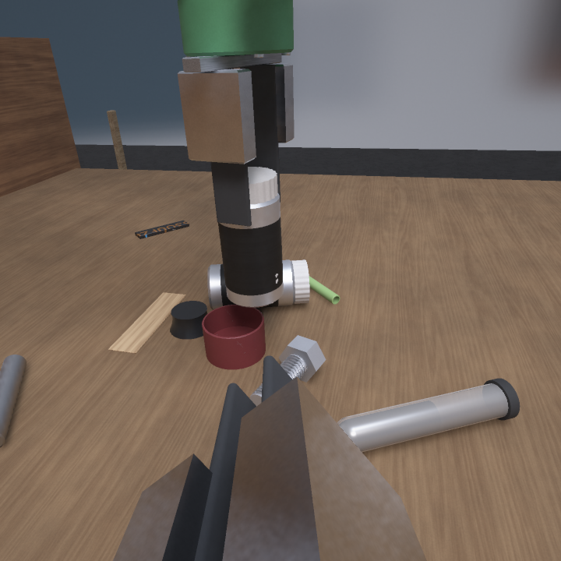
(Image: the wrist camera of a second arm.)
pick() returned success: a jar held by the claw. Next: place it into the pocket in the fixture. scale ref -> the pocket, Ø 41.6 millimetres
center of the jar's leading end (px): [255, 293]
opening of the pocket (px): [233, 320]
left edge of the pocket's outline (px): [203, 322]
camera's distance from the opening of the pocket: 31.1 cm
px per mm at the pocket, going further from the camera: 0.8
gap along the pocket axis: 21 mm
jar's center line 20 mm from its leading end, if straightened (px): [253, 267]
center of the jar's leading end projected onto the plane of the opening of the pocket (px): [257, 319]
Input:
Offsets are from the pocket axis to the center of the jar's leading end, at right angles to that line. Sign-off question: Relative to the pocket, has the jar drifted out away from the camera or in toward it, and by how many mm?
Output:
In toward the camera, 2 mm
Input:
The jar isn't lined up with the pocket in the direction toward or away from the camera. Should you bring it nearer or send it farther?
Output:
Farther
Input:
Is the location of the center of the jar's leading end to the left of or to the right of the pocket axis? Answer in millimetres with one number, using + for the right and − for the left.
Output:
17
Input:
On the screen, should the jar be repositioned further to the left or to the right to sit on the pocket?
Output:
It should be repositioned further to the left.
